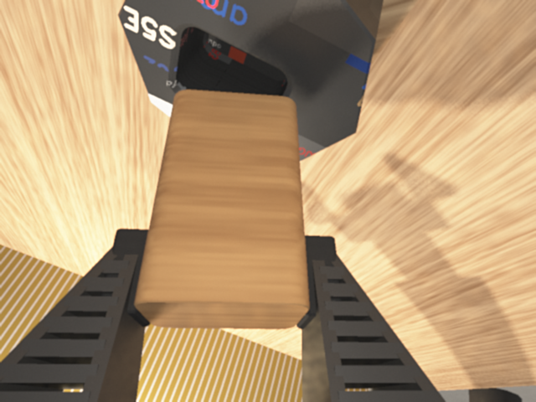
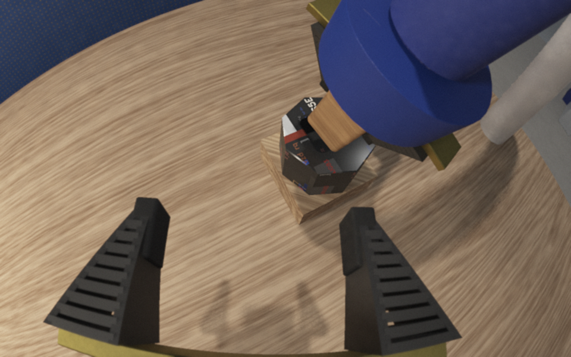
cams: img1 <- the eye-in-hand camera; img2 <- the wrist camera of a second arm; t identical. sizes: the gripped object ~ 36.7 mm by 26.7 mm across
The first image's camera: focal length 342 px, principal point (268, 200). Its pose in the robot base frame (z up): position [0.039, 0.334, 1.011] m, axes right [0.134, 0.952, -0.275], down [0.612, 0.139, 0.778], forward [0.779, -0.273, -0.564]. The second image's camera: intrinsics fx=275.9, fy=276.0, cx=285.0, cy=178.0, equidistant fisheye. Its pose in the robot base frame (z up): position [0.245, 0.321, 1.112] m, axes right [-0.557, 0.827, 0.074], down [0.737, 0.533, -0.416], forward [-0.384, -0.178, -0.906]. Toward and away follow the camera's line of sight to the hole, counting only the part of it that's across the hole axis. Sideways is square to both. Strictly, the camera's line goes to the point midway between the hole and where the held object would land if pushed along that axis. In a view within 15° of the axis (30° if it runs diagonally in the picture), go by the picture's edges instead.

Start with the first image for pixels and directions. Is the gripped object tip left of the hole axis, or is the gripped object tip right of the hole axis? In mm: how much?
right, 9 mm

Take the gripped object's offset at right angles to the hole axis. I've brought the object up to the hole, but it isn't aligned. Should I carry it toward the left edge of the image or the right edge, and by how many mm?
The left edge, 9 mm

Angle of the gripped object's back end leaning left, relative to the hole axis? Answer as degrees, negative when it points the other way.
-17

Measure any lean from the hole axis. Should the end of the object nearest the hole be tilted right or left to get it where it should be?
right

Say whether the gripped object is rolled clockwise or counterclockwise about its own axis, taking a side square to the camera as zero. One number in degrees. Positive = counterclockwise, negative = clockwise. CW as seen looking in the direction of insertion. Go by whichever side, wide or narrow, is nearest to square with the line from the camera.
1

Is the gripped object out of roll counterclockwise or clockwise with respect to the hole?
counterclockwise

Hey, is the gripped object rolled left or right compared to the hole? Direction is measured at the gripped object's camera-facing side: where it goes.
left
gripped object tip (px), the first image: (235, 124)
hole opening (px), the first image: (227, 85)
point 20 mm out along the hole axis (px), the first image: (205, 123)
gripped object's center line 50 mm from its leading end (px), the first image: (226, 275)
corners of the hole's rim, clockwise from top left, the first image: (180, 23), (291, 79), (263, 134), (171, 90)
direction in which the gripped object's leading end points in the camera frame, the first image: [-0.01, -0.86, 0.51]
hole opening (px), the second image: (321, 129)
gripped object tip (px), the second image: (331, 127)
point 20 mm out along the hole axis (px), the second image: (326, 116)
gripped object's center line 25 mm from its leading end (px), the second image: (343, 116)
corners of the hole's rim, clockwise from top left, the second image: (297, 119), (323, 109), (346, 140), (319, 152)
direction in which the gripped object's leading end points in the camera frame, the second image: [-0.22, 0.16, 0.96]
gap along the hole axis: 15 mm
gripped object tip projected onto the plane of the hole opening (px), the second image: (327, 137)
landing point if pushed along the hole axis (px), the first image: (249, 96)
